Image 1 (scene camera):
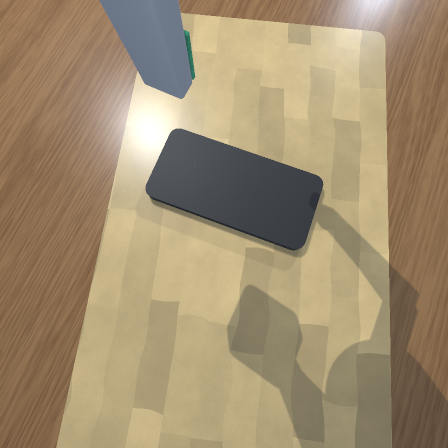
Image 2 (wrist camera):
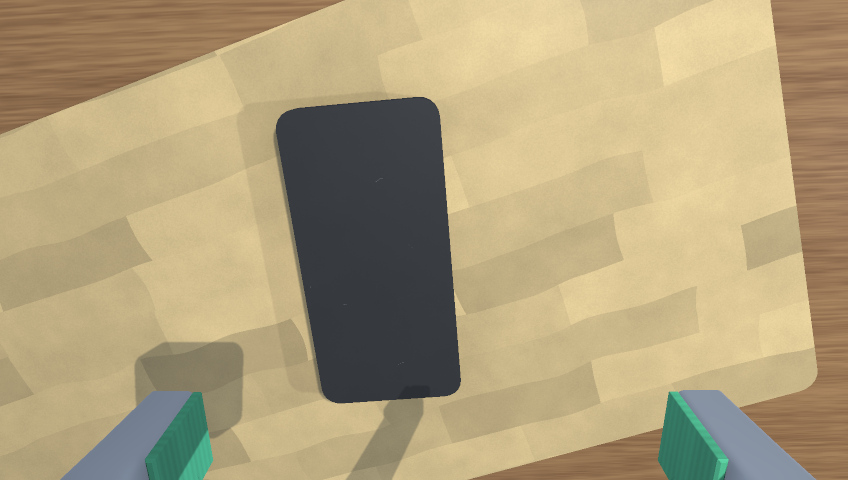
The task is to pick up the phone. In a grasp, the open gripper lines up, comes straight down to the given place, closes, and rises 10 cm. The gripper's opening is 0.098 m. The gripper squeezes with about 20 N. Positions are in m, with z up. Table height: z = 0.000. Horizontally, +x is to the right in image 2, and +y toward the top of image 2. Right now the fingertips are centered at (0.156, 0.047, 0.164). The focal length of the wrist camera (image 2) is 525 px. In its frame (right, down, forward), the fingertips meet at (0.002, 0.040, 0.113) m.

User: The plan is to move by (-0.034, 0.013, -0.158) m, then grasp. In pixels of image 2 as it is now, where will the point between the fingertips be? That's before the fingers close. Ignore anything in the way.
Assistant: (362, 193)

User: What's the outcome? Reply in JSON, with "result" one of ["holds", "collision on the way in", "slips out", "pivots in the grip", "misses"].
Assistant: {"result": "holds"}

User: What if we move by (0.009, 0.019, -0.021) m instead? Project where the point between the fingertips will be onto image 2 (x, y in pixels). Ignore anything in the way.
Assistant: (470, 302)

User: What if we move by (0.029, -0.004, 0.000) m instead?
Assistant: (568, 441)
